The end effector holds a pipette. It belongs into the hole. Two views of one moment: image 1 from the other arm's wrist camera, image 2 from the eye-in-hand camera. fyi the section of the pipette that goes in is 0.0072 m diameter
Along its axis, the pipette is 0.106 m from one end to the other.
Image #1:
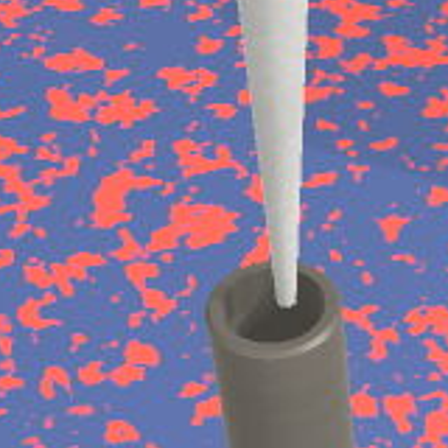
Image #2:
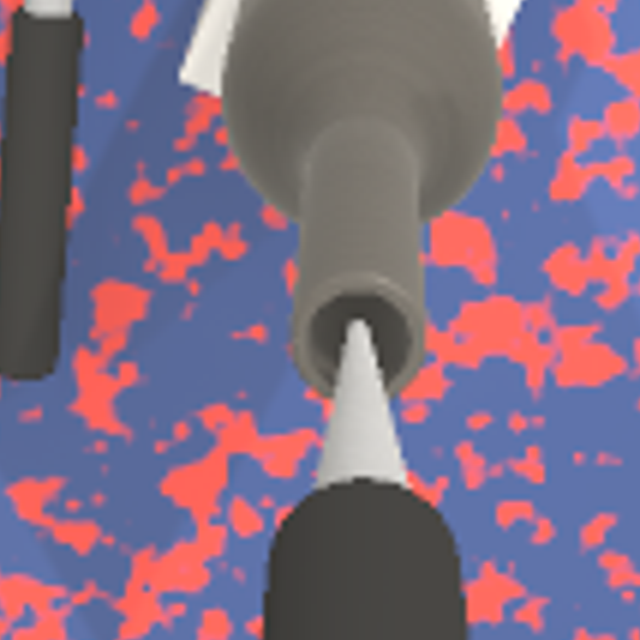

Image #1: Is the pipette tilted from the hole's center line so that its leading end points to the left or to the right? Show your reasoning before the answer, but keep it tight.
Leading end at x=286, y=300
20 mm back along its center line: x=276, y=92
If it were straight, that would be at x=261, y=92
The difference has a component of 15.6 px to the right
At about 14.93 px/mm, that's 15.6 / 14.93 = 1.0 mm
Its back end leans asin(1.0 / 20) = 3° that way, so its leading end points to the left
=> Left
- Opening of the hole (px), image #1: x=273, y=304
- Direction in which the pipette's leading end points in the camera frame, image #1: [-0.06, 0.64, 0.77]
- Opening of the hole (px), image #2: x=358, y=342
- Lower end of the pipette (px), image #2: x=358, y=330
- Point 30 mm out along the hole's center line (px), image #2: x=356, y=487
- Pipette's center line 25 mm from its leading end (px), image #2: x=360, y=426
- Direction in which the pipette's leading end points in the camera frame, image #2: [-0.01, -0.17, 0.99]
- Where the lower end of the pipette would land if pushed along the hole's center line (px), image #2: x=358, y=329
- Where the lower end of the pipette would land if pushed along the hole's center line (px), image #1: x=286, y=302
